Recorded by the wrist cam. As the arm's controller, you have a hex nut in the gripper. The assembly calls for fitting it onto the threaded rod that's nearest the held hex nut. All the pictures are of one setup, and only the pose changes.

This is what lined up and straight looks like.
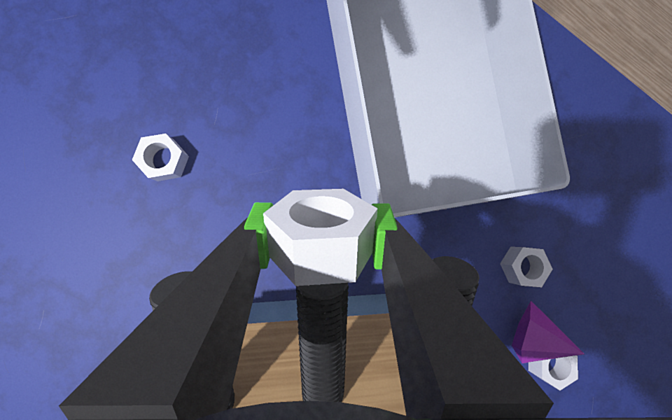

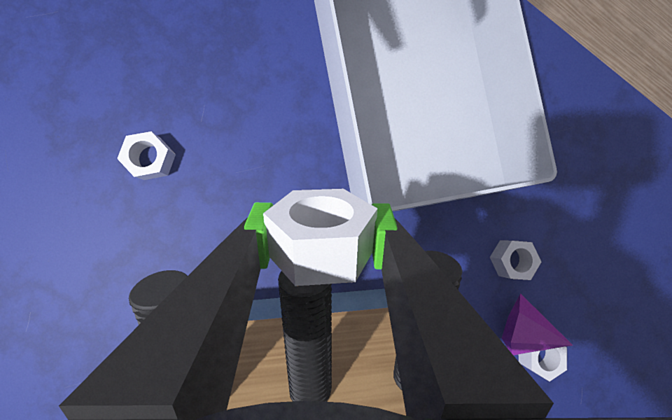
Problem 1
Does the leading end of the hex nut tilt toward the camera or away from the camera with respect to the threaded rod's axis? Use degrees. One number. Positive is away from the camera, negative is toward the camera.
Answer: -1

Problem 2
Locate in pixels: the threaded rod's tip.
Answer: x=304, y=275

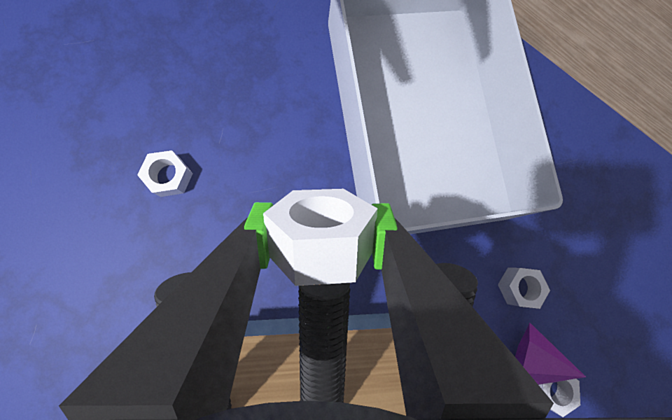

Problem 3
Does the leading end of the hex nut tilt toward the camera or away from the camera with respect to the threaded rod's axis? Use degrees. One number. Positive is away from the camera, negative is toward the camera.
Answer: 5

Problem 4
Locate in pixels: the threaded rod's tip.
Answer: x=324, y=280

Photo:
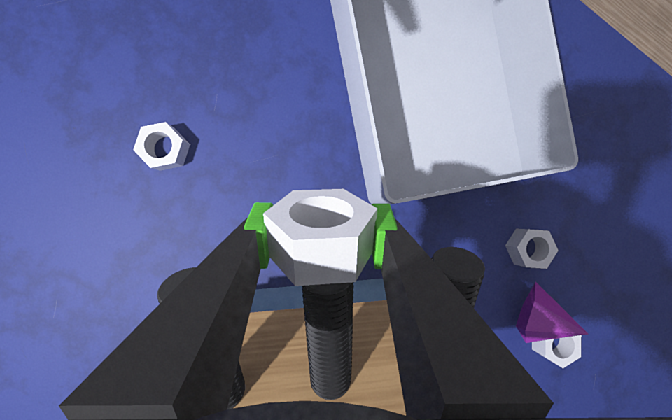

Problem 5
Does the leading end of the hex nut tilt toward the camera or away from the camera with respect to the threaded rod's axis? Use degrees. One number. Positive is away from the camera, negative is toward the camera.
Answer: -4

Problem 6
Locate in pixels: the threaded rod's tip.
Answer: x=327, y=273

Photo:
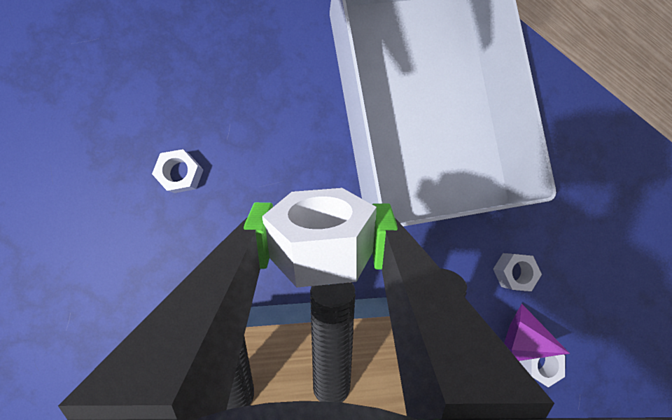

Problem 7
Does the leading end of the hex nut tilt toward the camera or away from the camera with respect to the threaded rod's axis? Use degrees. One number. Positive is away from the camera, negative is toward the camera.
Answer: 1

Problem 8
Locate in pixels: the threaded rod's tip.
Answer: x=332, y=288

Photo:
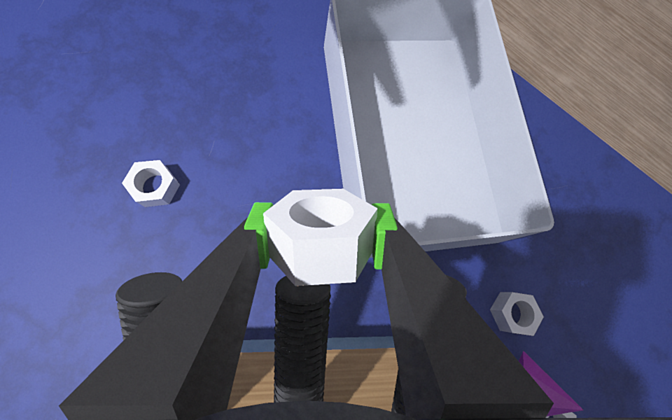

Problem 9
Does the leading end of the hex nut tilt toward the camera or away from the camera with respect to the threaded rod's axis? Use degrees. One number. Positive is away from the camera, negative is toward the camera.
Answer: 10

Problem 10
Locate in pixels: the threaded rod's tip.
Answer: x=303, y=285

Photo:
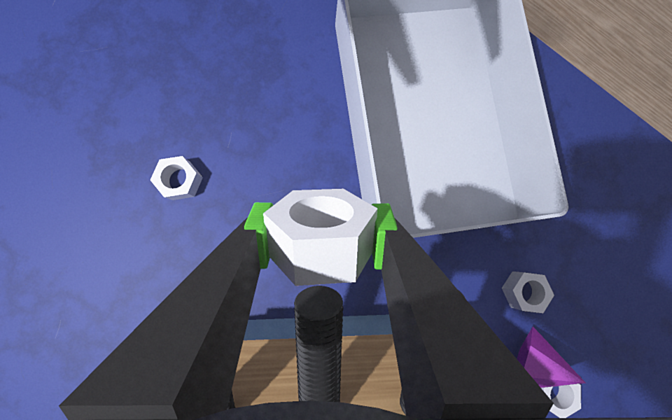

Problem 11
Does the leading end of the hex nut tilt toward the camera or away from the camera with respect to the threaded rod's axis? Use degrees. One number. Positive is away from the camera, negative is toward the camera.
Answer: 3

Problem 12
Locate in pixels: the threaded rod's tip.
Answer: x=318, y=300

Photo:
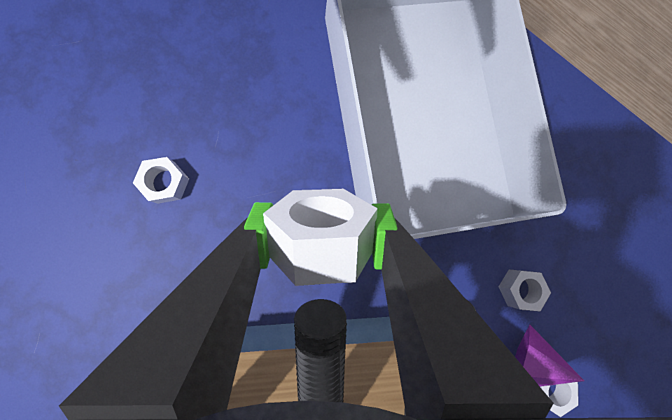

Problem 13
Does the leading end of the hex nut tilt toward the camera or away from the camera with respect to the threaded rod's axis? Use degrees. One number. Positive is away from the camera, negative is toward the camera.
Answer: 2

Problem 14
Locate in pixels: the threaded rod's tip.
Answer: x=320, y=316
